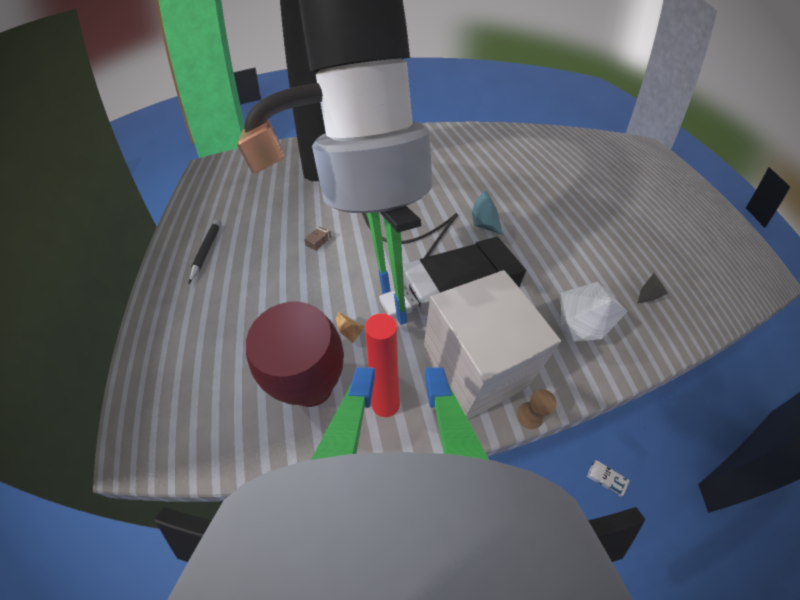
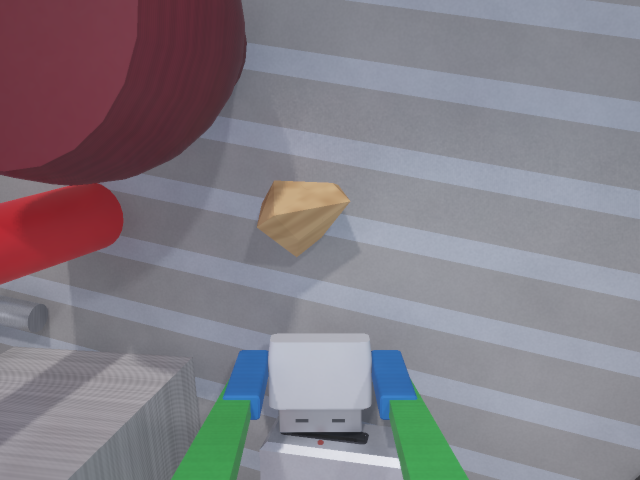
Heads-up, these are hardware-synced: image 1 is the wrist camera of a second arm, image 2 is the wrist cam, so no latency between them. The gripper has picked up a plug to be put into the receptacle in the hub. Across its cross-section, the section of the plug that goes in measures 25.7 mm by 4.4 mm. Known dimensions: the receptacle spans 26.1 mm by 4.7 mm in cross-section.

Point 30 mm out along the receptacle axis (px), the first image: (385, 304)
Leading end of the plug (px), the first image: (413, 297)
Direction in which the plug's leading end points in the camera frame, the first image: [0.92, -0.32, 0.22]
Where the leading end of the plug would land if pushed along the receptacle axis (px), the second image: (320, 433)
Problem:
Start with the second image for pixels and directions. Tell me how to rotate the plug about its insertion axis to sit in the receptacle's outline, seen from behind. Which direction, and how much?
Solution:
Clockwise, 13 degrees
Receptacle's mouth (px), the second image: (324, 433)
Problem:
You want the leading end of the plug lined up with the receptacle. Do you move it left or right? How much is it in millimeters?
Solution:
Right, 1 mm
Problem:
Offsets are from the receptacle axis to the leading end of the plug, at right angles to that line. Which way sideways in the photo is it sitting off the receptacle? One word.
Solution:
left
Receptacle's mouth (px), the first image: (414, 295)
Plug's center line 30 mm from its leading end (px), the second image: (319, 338)
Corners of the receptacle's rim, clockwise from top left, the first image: (409, 284), (420, 303), (420, 307), (409, 287)
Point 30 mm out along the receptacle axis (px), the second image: (323, 345)
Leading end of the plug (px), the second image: (320, 428)
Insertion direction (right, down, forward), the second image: [0.01, 0.97, 0.23]
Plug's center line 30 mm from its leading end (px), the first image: (384, 307)
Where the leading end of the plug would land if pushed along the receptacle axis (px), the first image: (415, 296)
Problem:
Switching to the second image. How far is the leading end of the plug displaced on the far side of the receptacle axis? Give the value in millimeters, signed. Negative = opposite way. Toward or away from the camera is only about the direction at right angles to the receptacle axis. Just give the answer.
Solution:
0
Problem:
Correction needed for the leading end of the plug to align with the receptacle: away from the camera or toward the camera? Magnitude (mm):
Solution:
0 mm
